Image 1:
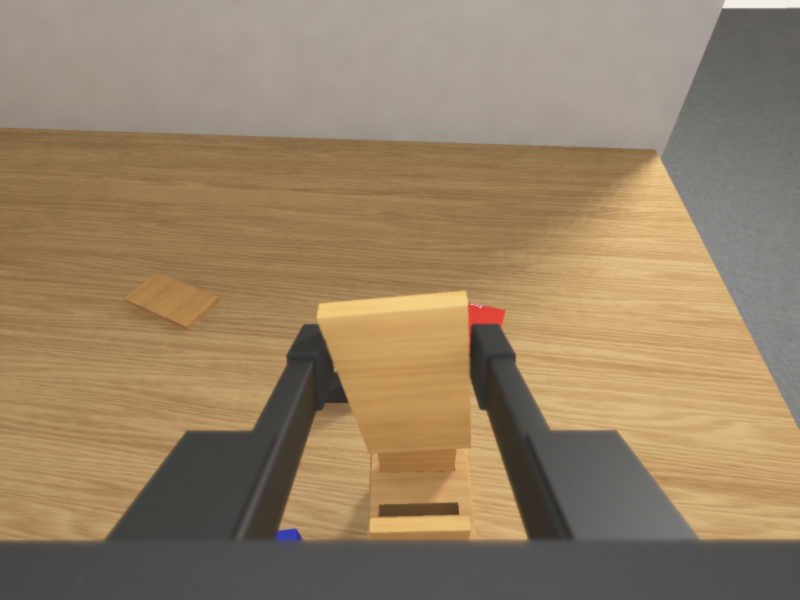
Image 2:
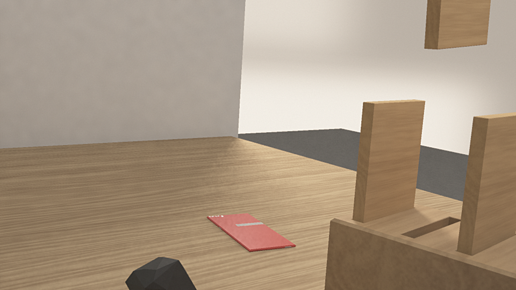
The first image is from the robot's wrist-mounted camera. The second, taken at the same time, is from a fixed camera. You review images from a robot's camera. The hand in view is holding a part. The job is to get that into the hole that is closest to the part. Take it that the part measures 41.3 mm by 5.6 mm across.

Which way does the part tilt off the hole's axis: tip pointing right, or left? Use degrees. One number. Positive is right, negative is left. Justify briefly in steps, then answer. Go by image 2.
Tip at (457, 46)
10 mm back along its center line: (459, 20)
If it were straight, that would be at (460, 20)
The difference has a component of 0.9 px left
At about 2.67 px/mm, that's 0.9 / 2.67 = 0.3 mm
Its top leans asin(0.3 / 10) = 2° that way, so its tip points right
So: 2

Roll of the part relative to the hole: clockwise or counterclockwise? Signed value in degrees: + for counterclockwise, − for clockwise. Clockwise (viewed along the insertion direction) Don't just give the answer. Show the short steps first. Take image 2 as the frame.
Across its tip, its midline runs from (450, 46) to (463, 46)
Matched to the hole, that would run from (450, 46) to (463, 46)
So it's rolled about 0°
So: 0

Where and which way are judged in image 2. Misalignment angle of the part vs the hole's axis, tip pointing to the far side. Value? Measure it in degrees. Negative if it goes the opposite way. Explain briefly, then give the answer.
If it were straight, the part would be seen about 91° from end-on
It's seen about 86° from end-on
Its top leans 91 - 86 = 5° to the near side, so its tip points to the far side
So: 5

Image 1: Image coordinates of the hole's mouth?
(418, 509)

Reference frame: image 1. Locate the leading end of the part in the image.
(419, 444)

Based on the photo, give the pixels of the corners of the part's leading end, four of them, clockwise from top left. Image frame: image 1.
(369, 441), (469, 435), (471, 448), (368, 454)

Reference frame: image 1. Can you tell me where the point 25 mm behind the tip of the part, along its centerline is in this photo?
(413, 413)

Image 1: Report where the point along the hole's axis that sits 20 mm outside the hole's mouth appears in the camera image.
(418, 494)

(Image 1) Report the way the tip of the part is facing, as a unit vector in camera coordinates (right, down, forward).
[0.12, 0.69, 0.71]

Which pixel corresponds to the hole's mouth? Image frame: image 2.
(432, 226)

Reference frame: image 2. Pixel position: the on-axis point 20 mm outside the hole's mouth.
(438, 180)

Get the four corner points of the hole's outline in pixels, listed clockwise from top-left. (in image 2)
(399, 234), (449, 216), (462, 219), (413, 238)

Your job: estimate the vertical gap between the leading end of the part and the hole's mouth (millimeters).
74.7

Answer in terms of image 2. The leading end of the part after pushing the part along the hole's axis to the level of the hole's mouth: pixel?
(436, 226)

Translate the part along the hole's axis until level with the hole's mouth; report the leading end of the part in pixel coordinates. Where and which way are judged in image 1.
(420, 511)
